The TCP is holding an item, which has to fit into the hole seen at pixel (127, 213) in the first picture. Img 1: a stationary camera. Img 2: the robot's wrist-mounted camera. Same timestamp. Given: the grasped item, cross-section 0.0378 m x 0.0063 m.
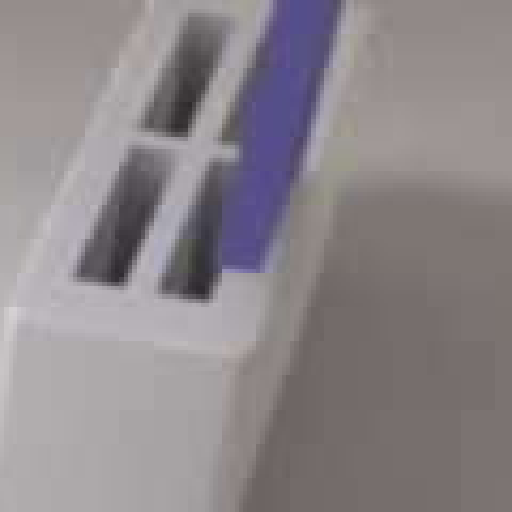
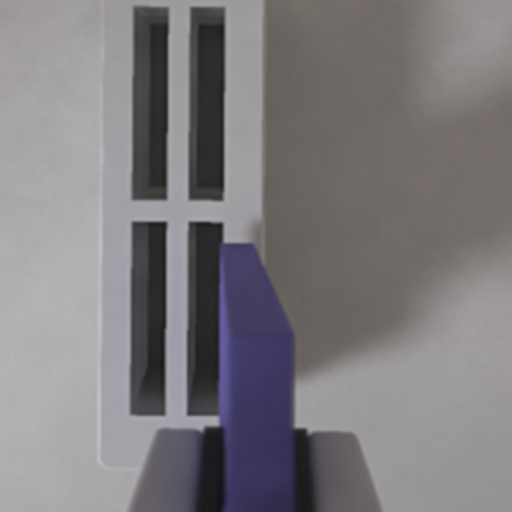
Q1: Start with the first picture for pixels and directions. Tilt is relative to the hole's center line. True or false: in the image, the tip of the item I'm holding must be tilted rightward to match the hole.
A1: True

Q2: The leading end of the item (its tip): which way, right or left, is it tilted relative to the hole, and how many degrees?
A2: Left, 2°

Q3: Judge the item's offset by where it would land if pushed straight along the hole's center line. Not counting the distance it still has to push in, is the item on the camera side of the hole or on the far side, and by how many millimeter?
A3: On the camera side, 4.6 mm.

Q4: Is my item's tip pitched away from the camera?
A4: No.

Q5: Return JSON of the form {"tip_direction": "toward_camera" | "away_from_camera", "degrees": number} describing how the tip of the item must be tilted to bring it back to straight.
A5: {"tip_direction": "away_from_camera", "degrees": 2}
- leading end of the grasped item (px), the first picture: (259, 207)
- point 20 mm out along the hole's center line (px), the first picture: (151, 72)
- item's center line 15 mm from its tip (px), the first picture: (286, 97)
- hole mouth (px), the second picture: (148, 318)
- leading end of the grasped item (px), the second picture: (236, 342)
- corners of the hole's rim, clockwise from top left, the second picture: (131, 221), (167, 221), (165, 416), (129, 415)
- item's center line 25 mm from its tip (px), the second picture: (241, 380)
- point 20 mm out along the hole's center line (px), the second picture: (134, 348)
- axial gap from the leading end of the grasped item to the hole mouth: 5.6 mm
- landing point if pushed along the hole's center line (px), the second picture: (236, 333)
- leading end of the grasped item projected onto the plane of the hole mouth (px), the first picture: (252, 245)
